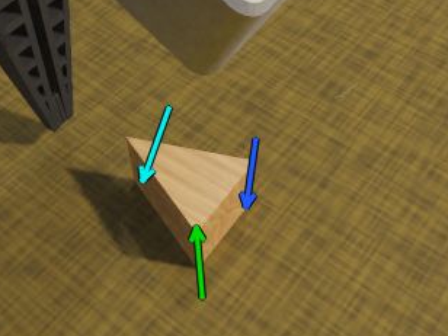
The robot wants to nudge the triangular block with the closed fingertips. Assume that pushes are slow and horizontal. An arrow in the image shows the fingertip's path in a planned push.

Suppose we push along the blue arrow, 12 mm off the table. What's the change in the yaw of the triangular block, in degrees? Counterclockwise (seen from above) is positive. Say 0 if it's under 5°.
-38
